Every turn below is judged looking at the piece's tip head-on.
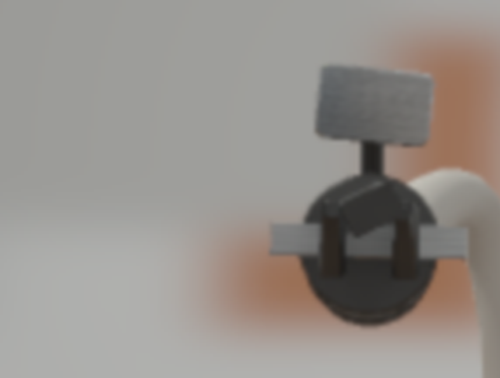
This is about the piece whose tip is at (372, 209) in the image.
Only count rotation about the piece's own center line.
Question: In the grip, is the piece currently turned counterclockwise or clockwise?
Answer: counterclockwise
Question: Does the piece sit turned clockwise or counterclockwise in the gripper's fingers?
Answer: counterclockwise
